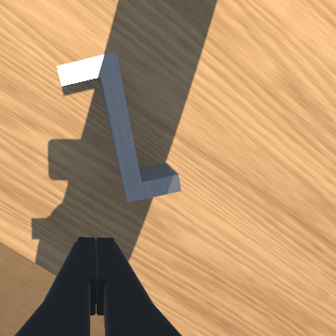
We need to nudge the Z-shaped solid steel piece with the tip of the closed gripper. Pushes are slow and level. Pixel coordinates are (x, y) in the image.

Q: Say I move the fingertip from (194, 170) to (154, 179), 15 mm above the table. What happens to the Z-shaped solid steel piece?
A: It slides, and turns clockwise by about 20° (seen from above).
